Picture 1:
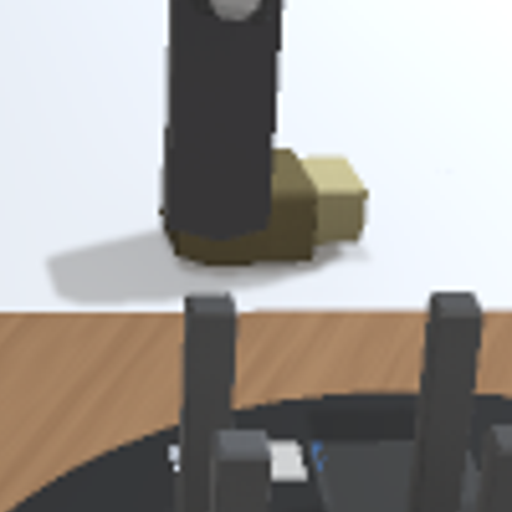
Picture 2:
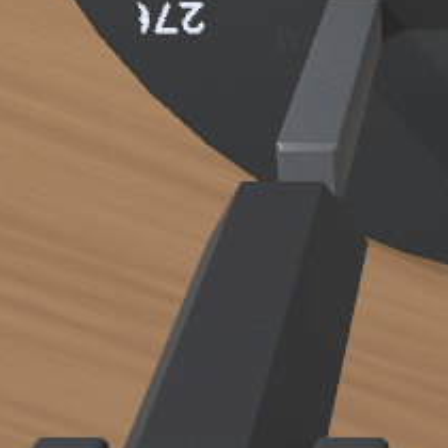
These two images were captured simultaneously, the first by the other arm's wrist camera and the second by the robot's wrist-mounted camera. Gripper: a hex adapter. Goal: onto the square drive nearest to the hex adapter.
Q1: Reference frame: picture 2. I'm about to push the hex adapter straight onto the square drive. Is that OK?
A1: Yes. It's lined up and straight, so slide it straight on.

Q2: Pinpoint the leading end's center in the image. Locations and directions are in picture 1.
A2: (215, 217)

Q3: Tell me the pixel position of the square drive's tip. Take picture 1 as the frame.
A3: (211, 302)

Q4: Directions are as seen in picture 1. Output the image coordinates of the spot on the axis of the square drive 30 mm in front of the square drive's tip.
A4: (221, 83)

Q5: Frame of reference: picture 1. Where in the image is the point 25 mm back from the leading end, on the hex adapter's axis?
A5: (224, 27)

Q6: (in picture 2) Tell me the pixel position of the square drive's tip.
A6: (308, 174)

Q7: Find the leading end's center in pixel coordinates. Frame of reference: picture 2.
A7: (288, 240)

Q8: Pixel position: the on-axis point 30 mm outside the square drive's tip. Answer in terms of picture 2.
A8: (249, 364)

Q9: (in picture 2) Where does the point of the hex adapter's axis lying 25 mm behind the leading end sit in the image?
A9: (231, 424)

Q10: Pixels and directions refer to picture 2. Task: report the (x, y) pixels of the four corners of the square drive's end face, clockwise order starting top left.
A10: (279, 150), (333, 150), (337, 197), (284, 197)

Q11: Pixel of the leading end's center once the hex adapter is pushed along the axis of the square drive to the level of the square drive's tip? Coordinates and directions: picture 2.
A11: (308, 174)

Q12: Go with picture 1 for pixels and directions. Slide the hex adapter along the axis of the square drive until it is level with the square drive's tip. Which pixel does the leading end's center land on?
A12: (211, 302)
